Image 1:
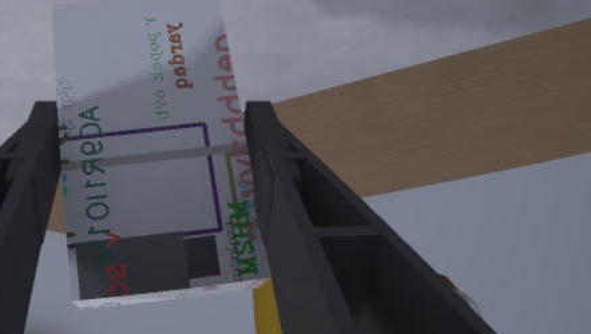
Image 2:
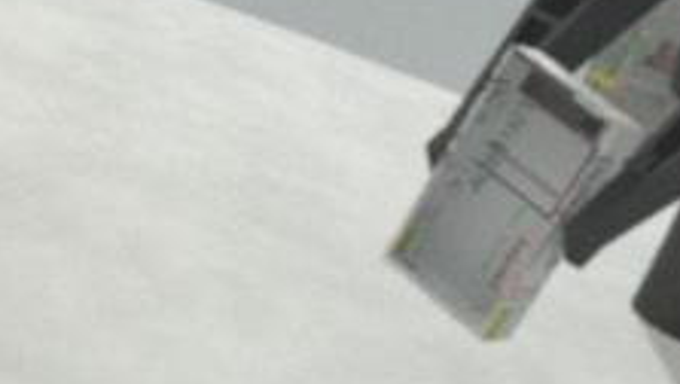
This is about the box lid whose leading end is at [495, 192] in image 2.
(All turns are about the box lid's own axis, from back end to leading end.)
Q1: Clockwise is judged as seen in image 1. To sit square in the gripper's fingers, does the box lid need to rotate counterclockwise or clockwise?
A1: Clockwise
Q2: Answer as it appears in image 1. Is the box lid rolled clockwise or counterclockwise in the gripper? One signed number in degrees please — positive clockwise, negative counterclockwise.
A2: -7
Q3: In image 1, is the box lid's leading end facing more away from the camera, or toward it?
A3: Away
